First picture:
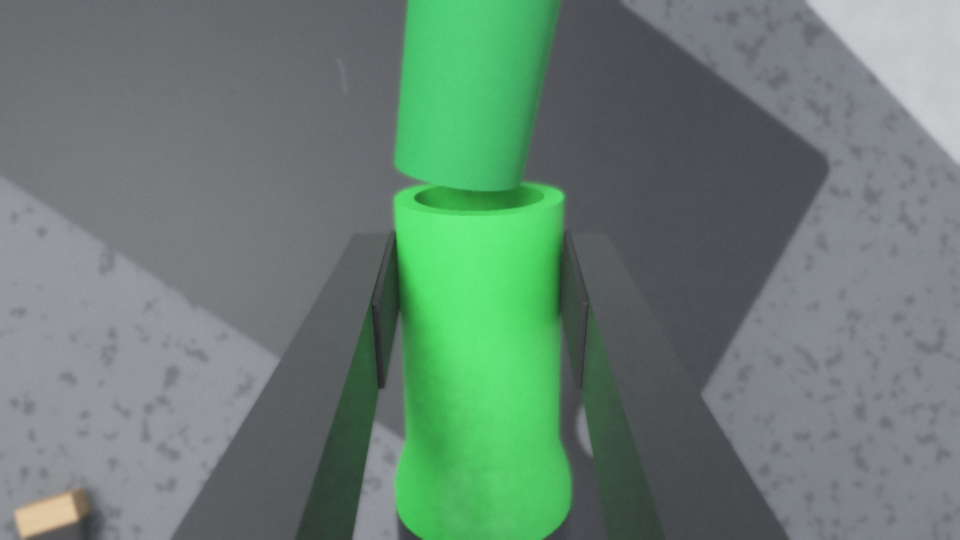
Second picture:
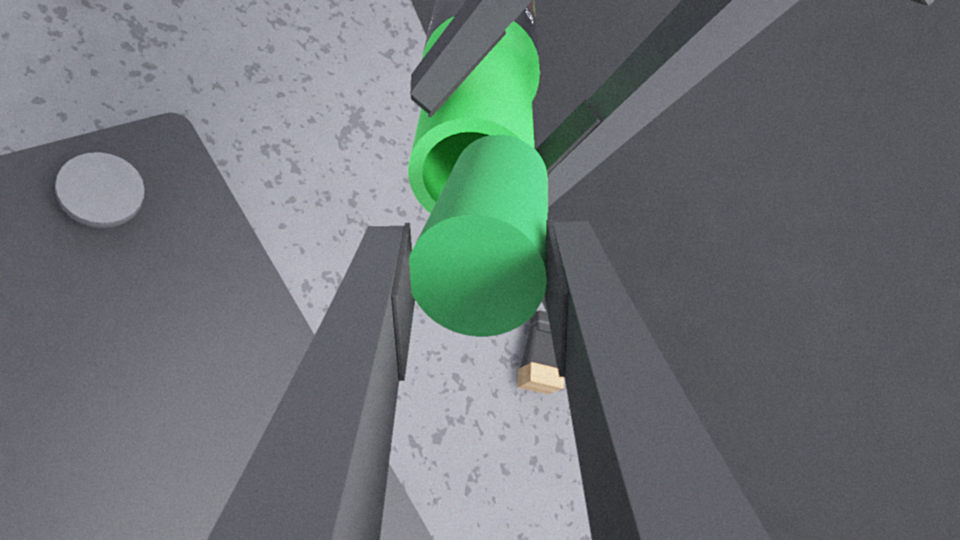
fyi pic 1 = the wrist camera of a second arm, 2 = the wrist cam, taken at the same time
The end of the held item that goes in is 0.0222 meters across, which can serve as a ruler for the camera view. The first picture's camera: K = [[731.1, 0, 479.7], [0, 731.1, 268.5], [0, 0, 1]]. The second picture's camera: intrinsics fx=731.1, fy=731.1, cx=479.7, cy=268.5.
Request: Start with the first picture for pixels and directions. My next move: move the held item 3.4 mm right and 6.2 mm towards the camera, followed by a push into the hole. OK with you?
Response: No. That move goes the wrong way. Tilt the held item's tail end 10° left and 4° away from the camera, pivoting on its tip. Move the held item 3.4 mm right and 6.2 mm away from the camera. Then slide it straight in.
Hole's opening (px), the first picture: (479, 195)
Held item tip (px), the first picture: (458, 171)
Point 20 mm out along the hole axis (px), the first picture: (477, 76)
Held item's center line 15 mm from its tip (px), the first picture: (472, 77)
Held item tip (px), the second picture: (500, 179)
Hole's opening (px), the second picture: (471, 175)
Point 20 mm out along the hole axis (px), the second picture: (467, 225)
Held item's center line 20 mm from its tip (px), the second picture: (491, 217)
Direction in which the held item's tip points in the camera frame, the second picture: [0.11, -0.48, 0.87]
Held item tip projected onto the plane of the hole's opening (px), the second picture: (500, 167)
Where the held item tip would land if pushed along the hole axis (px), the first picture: (459, 204)
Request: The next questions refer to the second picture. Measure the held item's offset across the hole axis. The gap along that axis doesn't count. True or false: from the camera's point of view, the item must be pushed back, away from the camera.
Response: True
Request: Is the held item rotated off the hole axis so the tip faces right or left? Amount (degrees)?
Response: 5° right
